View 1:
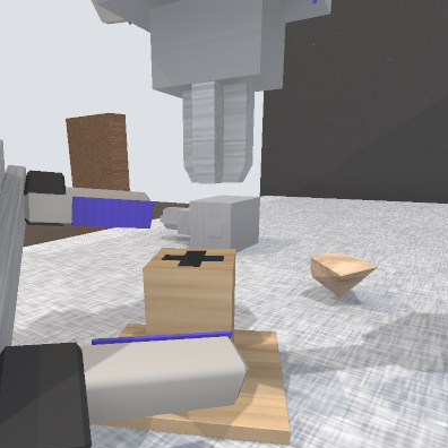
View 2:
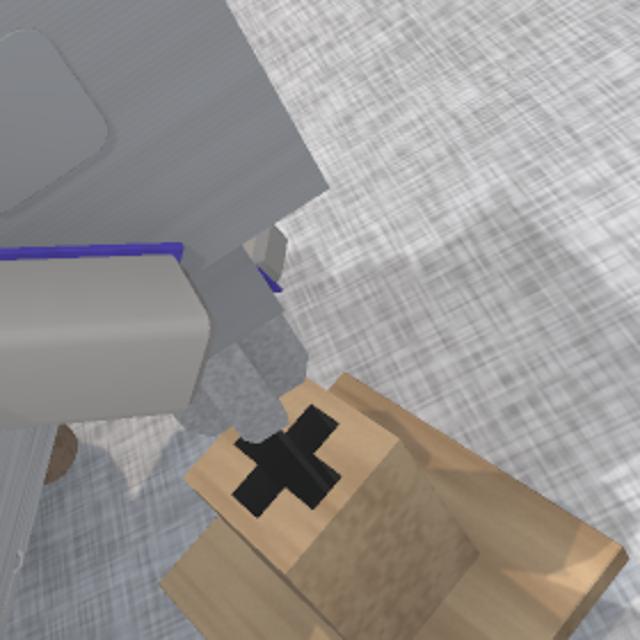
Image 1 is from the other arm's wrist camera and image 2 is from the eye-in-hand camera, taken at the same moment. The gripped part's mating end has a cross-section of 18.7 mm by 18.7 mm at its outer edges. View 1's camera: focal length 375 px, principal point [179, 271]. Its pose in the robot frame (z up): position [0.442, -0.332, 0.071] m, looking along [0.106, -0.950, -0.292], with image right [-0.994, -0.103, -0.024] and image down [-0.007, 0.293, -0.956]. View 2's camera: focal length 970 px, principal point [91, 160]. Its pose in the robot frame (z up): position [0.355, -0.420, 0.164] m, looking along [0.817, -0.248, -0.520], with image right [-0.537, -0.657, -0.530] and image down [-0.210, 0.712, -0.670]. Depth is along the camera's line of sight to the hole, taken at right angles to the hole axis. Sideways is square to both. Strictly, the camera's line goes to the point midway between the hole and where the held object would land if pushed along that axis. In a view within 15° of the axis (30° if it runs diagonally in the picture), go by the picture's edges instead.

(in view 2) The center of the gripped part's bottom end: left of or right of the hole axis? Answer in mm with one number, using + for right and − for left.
2.2

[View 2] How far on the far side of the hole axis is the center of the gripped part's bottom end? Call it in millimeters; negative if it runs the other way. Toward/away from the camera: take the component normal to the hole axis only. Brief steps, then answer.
View 2: tip at [253, 397], hole at [285, 459]
View 1: tip at [217, 182], hole at [193, 258]
Let g be the gap along the axis, d the offset away from view 2's camera, and s the offset to the right in view 2
s ≈ 2.2 mm
In view 2 it looks 8.6 mm out along the axis: 0.62 g + 0.78 d - 0.01 s = 8.6
In view 1 it looks 21.7 mm out along the axis: 0.97 g + 0.08 d + 0.24 s = 21.7
Solving: g = 22.4 mm, d = -6.7 mm
So: -6.7

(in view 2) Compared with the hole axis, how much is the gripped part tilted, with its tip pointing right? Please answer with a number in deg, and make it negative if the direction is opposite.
-2

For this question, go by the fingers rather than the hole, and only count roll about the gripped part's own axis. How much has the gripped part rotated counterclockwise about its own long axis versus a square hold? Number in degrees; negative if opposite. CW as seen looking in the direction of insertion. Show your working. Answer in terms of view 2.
Across its tip, its midline runs from [209, 424] to [297, 369]
Square in the fingers, that would run from [209, 425] to [297, 369]
So it's rolled about 1° clockwise
So: -1

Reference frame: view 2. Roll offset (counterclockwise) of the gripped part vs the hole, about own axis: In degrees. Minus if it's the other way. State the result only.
-19

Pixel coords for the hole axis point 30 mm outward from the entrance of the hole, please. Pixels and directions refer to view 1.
[191, 156]

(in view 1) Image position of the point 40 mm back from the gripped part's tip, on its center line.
[218, 26]

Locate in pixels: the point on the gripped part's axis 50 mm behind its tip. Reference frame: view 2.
[58, 133]

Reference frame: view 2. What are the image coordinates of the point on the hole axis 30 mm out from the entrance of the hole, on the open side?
[191, 347]

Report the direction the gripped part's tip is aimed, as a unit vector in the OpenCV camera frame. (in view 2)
[0.51, 0.69, 0.51]

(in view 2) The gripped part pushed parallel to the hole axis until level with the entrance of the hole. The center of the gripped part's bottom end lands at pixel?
[321, 480]

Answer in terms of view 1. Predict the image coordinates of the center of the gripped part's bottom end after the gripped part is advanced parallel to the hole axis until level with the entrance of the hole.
[217, 257]

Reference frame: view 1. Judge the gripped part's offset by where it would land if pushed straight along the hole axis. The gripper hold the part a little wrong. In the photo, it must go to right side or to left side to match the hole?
Left side

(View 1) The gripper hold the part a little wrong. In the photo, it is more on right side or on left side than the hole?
Right side
